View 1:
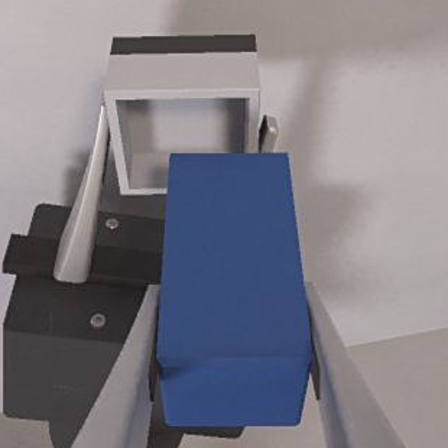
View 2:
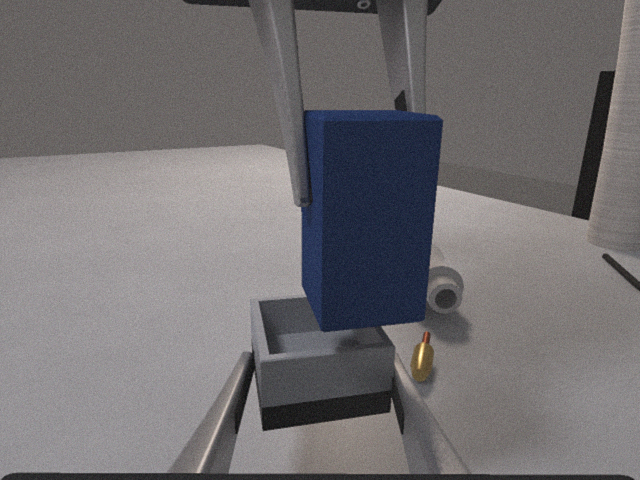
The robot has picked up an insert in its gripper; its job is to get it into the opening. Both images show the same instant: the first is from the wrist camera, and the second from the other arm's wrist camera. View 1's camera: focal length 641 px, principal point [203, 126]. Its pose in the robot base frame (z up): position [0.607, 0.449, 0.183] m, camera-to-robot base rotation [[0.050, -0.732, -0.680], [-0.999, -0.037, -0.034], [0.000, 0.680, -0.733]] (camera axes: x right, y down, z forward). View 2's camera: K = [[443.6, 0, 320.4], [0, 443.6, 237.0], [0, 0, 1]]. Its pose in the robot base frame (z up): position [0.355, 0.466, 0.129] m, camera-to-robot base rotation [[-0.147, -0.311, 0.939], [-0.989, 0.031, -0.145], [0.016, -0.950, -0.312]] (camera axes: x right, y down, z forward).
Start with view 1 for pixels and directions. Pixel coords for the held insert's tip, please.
[228, 188]

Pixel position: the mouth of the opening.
[185, 146]

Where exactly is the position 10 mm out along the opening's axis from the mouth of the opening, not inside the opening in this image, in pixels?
[184, 173]

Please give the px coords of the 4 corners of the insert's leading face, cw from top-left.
[174, 153], [282, 152], [276, 220], [179, 221]

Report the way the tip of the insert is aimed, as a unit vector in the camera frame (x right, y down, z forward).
[0.01, -0.68, 0.73]

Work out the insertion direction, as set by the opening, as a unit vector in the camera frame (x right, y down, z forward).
[0.00, -0.68, 0.73]

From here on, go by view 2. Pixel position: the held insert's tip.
[358, 304]

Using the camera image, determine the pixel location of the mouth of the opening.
[315, 319]

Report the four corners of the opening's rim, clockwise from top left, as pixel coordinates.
[258, 301], [351, 293], [383, 342], [269, 354]

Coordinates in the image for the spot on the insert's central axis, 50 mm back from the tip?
[364, 140]

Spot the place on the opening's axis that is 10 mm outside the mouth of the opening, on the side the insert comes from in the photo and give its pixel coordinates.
[316, 292]

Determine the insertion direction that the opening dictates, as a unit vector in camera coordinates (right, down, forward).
[-0.02, 0.95, 0.31]

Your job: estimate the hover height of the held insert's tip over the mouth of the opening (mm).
8 mm

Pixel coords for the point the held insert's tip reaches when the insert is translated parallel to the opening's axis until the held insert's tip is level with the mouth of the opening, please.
[356, 328]

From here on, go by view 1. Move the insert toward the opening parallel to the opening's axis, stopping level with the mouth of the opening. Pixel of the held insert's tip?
[227, 166]

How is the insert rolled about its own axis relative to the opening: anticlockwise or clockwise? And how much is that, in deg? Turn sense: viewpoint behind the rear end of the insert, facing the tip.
Clockwise, 0.3 deg

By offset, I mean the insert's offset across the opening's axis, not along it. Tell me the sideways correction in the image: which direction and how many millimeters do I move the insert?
Left, 12 mm

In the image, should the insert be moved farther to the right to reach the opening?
No

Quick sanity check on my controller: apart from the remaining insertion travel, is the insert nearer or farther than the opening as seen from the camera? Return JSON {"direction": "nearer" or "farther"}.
{"direction": "farther"}

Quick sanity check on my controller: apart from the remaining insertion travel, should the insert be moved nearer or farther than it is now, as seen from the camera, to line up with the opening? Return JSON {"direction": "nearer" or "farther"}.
{"direction": "nearer"}

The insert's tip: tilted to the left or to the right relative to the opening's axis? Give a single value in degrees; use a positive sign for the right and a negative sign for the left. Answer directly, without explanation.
+0.5
